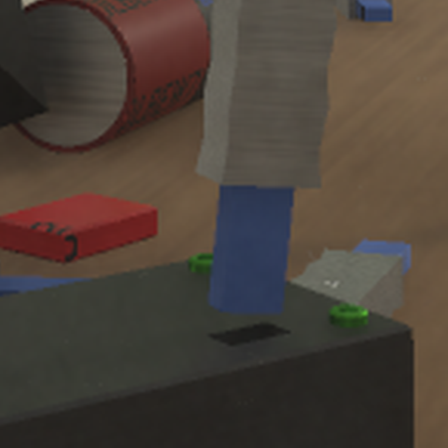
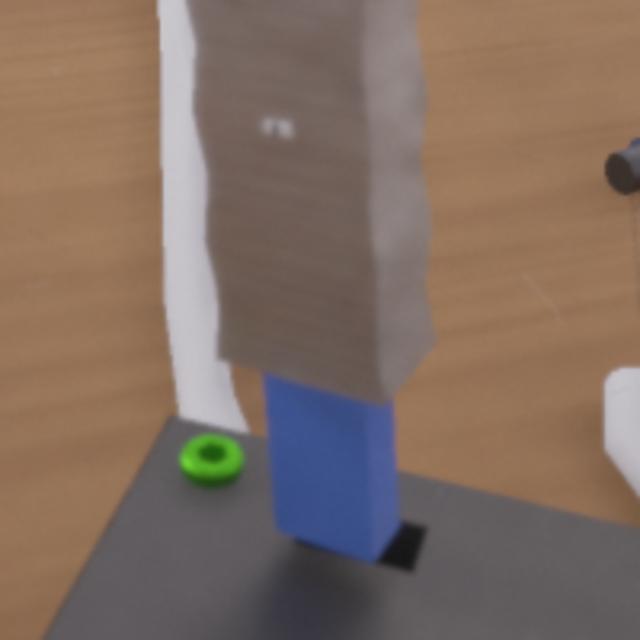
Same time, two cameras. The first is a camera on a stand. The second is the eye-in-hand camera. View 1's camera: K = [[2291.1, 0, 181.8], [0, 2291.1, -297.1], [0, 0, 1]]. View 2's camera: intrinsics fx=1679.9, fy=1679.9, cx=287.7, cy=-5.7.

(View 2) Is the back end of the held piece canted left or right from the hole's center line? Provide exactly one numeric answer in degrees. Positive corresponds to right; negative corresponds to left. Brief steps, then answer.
Lower end at x=337, y=530
30 mm back along its center line: x=313, y=163
If it were straight, that would be at x=370, y=172
The difference has a component of 57.1 px left
At about 15.39 px/mm, that's 57.1 / 15.39 = 3.7 mm
Its back end leans asin(3.7 / 30) = 7° that way, so its lower end points right
Answer: -7
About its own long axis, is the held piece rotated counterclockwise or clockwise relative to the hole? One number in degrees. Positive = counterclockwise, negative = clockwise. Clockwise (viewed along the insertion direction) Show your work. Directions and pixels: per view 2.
Across its lower end, its midline runs from x=291, y=515 to x=384, y=546
Matched to the hole, that would run from x=287, y=523 to x=388, y=538
So it's rolled about 13° clockwise
Answer: -13
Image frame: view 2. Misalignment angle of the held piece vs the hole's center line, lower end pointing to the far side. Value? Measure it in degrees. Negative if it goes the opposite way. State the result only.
-2
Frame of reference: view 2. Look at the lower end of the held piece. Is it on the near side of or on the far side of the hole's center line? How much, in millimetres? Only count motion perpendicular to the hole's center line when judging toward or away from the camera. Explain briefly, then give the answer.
View 2: lower end at x=337, y=530, hole at x=361, y=534
View 1: lower end at x=245, y=309, hole at x=249, y=334
Let g be the gap along the axis, d the offset away from view 2's camera, and s the offset to the right in view 2
s ≈ -1.8 mm
In view 2 it looks 0.1 mm out along the axis: 0.74 g + 0.67 d + 0.01 s = 0.1
In view 1 it looks 2.9 mm out along the axis: 0.96 g - 0.19 d - 0.21 s = 2.9
Solving: g = 2.2 mm, d = -2.2 mm
Answer: 2.2 mm to the near side
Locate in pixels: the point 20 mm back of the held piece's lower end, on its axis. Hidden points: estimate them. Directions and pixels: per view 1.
x=261, y=141
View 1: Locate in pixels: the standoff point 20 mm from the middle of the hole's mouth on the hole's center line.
x=248, y=166
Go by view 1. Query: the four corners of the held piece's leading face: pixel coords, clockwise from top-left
x=209, y=305, x=267, y=305, x=280, y=313, x=222, y=312
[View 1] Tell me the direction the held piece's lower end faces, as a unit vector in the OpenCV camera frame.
[-0.10, 0.99, -0.04]
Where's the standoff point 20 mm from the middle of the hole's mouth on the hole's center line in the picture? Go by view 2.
x=383, y=310
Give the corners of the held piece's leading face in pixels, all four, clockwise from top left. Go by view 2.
x=304, y=500, x=396, y=530, x=372, y=563, x=278, y=531
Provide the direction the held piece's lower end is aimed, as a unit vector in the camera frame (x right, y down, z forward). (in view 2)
[0.06, 0.92, 0.38]
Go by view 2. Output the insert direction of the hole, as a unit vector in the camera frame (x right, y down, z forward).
[-0.06, 0.91, 0.42]
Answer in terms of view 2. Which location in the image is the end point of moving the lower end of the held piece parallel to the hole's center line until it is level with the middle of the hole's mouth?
x=335, y=553
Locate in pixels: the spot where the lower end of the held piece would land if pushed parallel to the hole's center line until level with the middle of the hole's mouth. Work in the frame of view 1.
x=245, y=326
